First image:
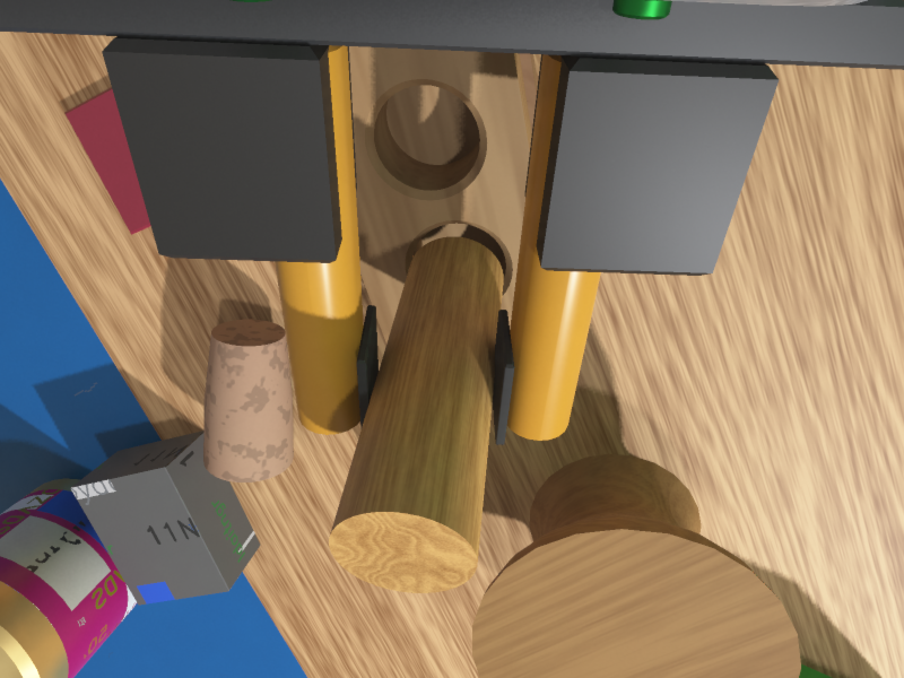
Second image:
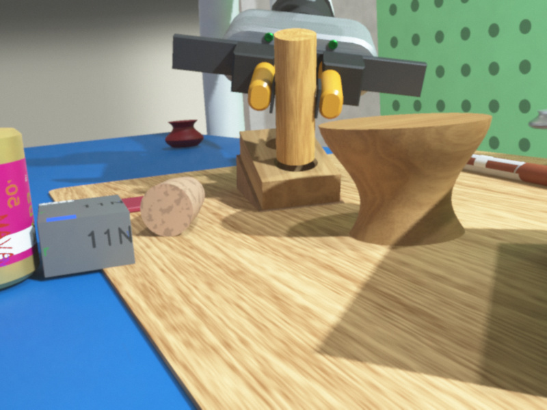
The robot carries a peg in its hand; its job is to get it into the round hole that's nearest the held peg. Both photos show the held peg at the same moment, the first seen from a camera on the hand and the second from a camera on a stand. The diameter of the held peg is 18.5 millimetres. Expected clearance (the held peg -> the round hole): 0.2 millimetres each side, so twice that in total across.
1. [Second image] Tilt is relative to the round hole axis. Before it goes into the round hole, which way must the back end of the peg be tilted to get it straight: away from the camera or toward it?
The back end must be tilted 2.7° away from the camera.
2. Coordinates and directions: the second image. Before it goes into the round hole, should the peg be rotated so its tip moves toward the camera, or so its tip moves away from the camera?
It should be rotated so its tip moves toward the camera.
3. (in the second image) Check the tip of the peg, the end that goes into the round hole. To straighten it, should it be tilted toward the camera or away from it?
Toward the camera
